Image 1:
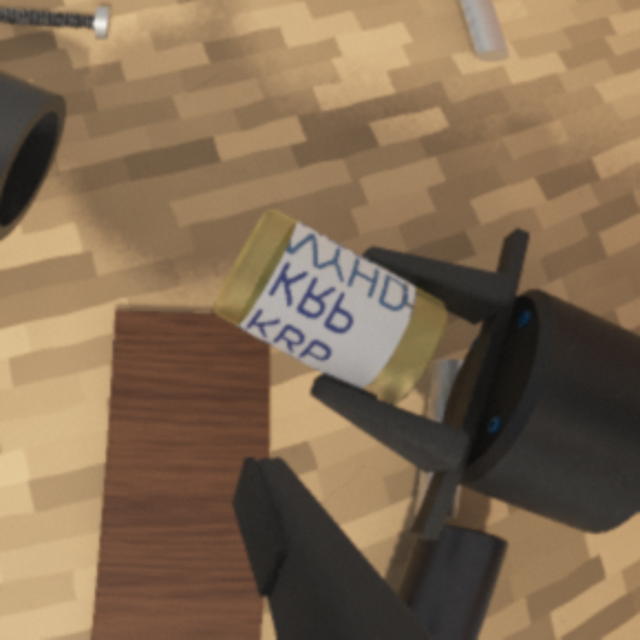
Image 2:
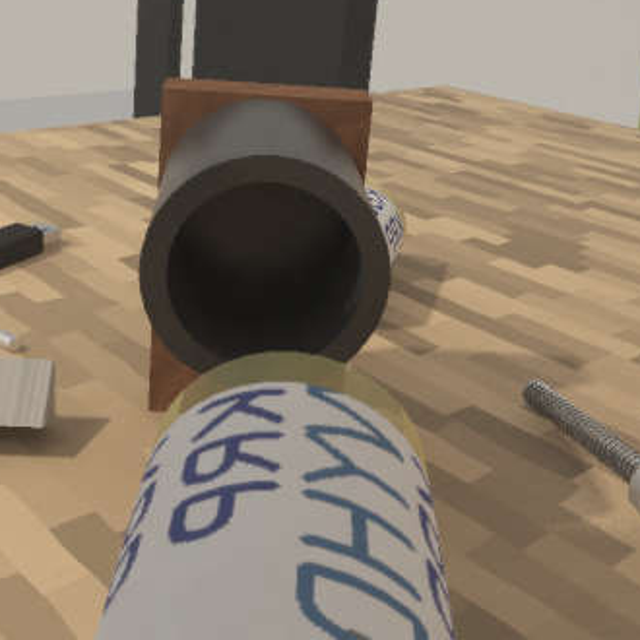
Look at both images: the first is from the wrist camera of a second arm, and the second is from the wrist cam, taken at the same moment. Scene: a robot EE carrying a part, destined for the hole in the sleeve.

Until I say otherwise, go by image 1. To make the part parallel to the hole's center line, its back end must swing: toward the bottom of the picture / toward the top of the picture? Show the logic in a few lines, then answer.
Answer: Leading end at (239, 258)
50 mm back along its center line: (378, 335)
If it were straight, that would be at (385, 322)
The difference has a component of 14.2 px toward the bottom of the picture
At about 3.32 px/mm, that's 14.2 / 3.32 = 4.3 mm
Its back end leans asin(4.3 / 50) = 5° that way, so its leading end points toward the top of the picture
Answer: Up

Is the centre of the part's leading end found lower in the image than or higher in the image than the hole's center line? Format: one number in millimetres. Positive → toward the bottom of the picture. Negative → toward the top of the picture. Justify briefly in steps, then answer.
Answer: Leading end at (239, 258), hole at (29, 169)
Gap along the axis ≈ 71.8 mm
Pushed straight in, it lands at (31, 163)
Its miss has a component of 6.3 px toward the top of the picture
Scale that way ≈ 3.14 px/mm
Offset = 6.3 / 3.14 = 2.0 mm
Answer: -2.0
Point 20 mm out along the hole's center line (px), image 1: (85, 195)
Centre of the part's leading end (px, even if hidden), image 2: (287, 466)
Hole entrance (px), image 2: (264, 277)
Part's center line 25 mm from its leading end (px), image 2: (279, 599)
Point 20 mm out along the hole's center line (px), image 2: (266, 317)
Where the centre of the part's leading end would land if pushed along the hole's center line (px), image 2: (273, 271)

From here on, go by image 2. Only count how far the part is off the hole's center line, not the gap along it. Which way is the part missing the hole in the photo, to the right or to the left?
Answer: It's missing it to the right.

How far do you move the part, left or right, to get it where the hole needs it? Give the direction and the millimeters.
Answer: 1.8 mm left

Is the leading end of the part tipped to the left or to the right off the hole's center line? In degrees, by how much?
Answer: Right, 5 deg

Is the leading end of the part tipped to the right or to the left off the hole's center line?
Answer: Right
